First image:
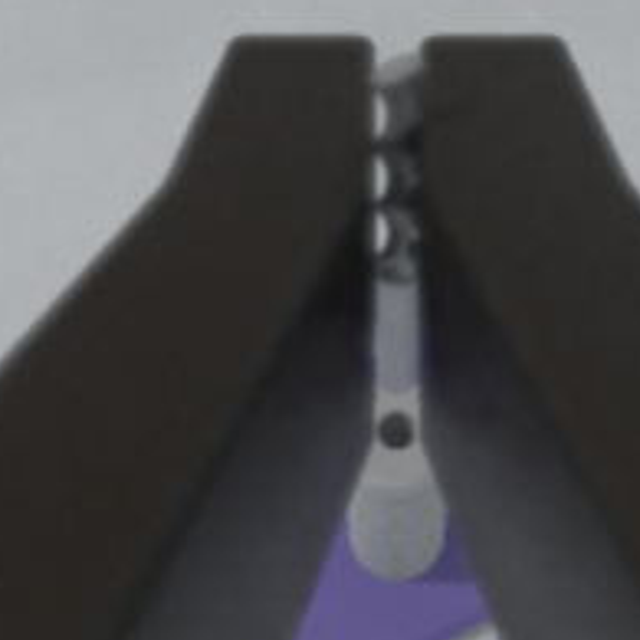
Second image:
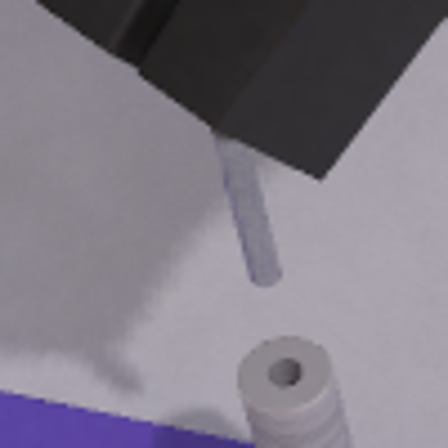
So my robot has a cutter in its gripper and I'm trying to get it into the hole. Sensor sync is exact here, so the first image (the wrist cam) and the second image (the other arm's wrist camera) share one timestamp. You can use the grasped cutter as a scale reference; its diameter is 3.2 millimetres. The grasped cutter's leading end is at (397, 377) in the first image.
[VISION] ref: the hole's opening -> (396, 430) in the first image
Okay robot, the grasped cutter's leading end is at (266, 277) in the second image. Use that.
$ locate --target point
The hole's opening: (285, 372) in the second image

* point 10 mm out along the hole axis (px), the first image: (396, 390)
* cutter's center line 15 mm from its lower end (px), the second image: (240, 175)
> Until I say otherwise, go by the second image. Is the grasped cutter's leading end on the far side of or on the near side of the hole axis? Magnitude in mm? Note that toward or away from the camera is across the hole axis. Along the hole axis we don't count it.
0.4 mm to the far side
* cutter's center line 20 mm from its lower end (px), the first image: (397, 275)
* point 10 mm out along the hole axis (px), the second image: (269, 311)
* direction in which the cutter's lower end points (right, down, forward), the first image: [0.00, 0.57, 0.82]
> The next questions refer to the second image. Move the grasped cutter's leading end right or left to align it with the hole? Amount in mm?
0.6 mm left
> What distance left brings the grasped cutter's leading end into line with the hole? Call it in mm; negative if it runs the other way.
0.6
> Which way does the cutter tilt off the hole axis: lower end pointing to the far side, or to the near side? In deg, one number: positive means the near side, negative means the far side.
0
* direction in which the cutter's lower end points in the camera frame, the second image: [0.02, 0.49, 0.87]
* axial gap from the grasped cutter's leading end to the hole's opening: 14.7 mm
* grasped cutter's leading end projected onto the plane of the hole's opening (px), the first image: (397, 438)
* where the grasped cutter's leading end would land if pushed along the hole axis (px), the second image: (289, 368)
